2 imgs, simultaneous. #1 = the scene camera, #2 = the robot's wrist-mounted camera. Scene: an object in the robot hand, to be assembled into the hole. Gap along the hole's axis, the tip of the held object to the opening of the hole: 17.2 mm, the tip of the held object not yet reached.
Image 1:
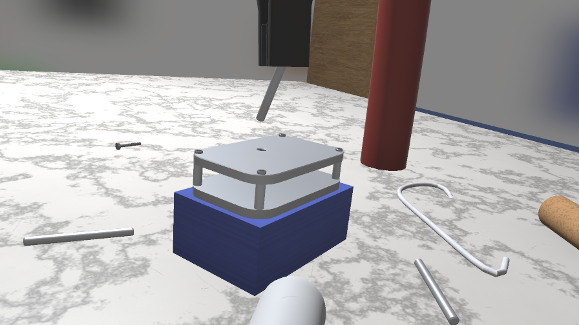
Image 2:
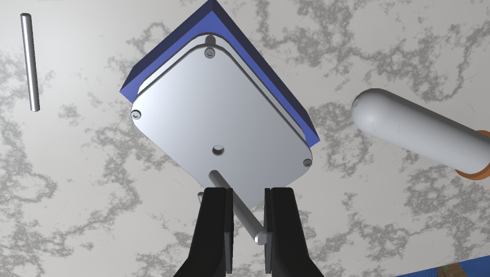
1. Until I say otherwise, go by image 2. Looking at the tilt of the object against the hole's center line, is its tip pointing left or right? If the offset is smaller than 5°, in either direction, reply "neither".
Left

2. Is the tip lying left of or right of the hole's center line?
Left

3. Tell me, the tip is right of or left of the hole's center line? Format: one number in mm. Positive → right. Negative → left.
-2.3

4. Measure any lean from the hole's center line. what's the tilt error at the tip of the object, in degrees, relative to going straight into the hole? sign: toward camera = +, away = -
-14°

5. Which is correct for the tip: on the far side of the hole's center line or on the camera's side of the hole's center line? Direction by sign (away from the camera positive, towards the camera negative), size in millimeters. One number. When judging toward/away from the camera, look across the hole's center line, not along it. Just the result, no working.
+2.2

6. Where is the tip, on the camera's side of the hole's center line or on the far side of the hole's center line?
Far side
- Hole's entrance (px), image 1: (261, 149)
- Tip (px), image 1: (259, 119)
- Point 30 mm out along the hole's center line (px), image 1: (265, 98)
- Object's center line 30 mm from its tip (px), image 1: (278, 73)
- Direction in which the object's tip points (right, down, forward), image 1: [-0.37, 0.80, 0.46]
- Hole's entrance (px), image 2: (218, 150)
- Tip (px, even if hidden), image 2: (213, 174)
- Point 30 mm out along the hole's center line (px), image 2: (218, 188)
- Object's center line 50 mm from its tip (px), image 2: (253, 227)
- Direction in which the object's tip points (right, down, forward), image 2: [-0.36, -0.28, 0.89]
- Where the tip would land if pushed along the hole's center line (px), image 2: (213, 154)
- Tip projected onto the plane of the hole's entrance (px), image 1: (257, 148)
